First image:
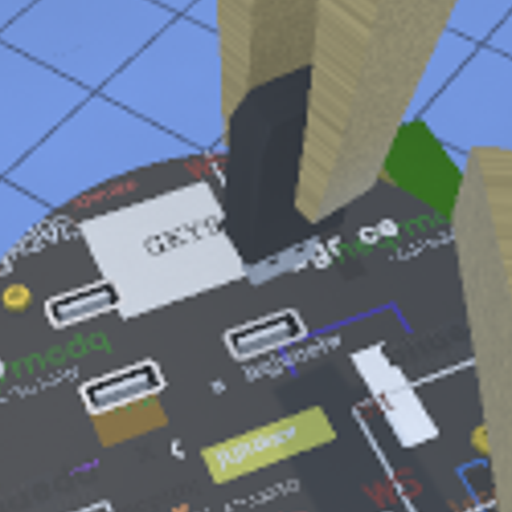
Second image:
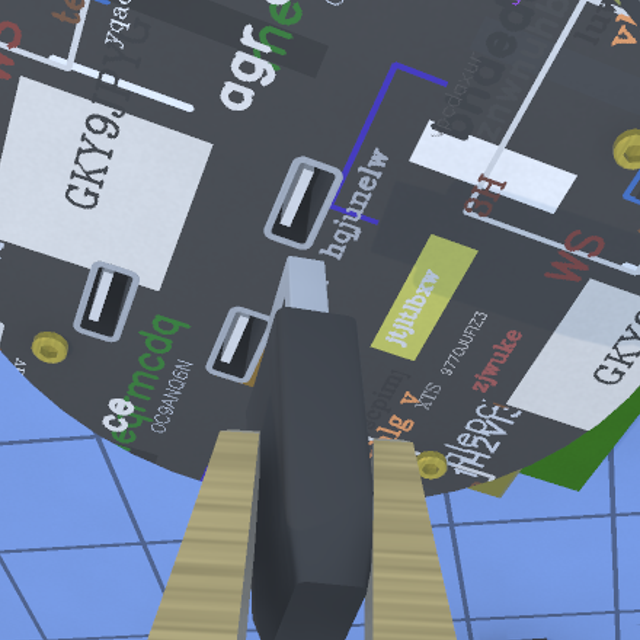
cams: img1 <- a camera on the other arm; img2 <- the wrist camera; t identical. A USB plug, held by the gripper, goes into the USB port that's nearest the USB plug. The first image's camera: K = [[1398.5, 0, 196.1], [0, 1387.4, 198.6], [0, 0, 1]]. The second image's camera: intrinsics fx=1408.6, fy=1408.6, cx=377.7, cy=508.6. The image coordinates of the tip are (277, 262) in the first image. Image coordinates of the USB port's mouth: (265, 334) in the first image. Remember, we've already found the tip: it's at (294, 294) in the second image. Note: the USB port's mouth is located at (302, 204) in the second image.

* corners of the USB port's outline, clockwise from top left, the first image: (228, 335), (291, 312), (302, 333), (239, 356)
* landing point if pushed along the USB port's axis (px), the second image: (308, 191)
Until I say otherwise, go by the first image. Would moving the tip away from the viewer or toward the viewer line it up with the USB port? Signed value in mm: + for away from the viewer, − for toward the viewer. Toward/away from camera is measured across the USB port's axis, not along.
-0.9
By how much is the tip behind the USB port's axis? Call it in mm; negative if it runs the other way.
0.9
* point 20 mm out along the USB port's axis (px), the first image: (265, 268)
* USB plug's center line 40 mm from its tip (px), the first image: (296, 123)
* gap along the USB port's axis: 20.4 mm
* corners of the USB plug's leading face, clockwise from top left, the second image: (287, 254), (325, 260), (301, 332), (266, 327)
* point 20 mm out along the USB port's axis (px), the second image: (289, 305)
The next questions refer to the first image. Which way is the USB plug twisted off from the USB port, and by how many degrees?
Counterclockwise, 6.0°
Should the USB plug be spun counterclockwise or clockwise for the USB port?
Clockwise
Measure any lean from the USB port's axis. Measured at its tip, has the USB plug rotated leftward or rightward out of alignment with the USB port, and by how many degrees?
Leftward, 3.7°
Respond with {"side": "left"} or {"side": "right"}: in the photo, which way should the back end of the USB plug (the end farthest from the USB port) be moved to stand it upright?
{"side": "left"}
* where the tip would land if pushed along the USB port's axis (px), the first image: (276, 330)
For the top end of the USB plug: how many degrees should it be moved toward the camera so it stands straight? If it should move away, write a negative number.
-6.7°
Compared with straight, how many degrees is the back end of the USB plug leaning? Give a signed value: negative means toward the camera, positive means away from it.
-6.7°
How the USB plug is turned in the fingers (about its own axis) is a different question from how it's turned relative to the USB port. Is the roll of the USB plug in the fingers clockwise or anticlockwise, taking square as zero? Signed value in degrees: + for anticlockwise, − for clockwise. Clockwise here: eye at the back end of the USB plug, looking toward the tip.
-11.6
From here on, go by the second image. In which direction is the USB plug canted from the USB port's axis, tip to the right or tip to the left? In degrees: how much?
left, 7.6 deg
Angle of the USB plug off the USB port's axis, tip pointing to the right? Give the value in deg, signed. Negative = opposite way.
-7.6
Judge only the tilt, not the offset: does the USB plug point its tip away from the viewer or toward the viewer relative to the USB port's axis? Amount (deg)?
toward, 1.2 deg
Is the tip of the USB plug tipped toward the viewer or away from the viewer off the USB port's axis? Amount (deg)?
toward, 1.2 deg
